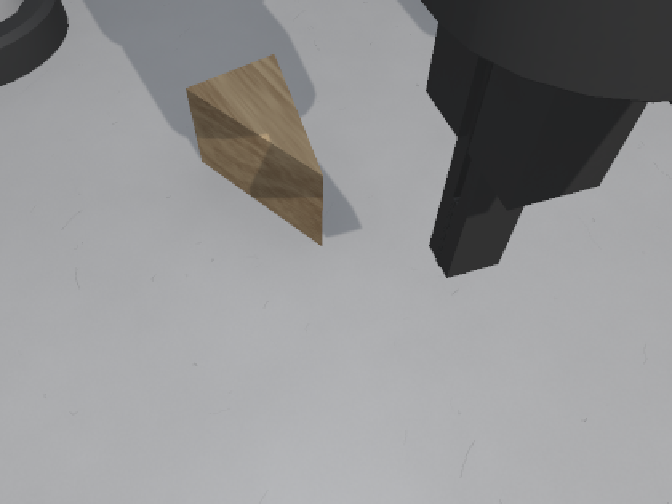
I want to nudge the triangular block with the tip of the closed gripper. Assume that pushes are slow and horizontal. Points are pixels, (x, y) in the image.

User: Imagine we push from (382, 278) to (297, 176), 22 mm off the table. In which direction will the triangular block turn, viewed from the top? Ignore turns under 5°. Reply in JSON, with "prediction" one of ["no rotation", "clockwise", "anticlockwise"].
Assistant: {"prediction": "no rotation"}
